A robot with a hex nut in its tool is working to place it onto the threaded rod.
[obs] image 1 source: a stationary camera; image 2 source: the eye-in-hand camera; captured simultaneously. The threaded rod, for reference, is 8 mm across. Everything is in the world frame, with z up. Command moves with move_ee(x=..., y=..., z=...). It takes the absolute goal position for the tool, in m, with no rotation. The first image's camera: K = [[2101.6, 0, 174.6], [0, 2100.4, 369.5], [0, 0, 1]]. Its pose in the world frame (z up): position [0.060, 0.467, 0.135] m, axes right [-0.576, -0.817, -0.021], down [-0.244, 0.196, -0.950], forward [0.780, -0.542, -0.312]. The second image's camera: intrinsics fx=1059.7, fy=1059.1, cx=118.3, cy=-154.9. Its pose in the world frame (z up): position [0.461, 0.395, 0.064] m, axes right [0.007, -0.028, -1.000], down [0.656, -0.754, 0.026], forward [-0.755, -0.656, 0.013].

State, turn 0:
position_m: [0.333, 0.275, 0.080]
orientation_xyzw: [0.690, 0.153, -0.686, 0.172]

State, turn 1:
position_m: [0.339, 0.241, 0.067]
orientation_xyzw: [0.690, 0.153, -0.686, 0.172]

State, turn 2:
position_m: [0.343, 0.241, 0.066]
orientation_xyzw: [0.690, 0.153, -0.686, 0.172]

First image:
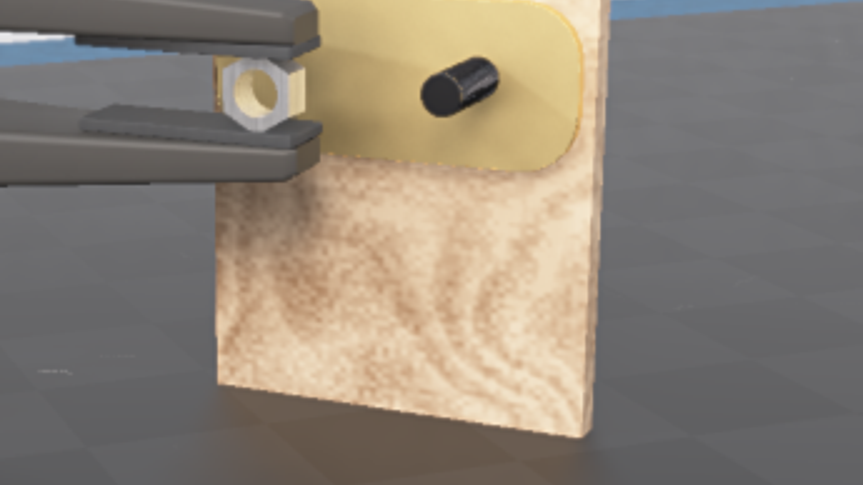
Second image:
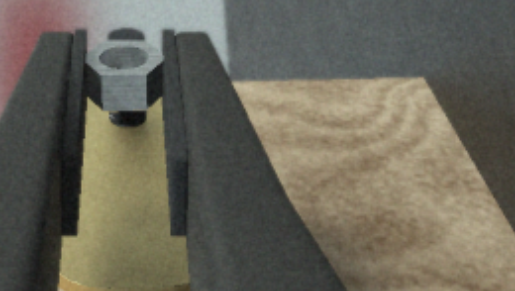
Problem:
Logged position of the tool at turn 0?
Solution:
[0.333, 0.275, 0.080]

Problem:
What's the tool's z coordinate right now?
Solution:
0.066

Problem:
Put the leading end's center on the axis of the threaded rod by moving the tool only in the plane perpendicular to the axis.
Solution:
move_ee(x=0.316, y=0.228, z=0.066)
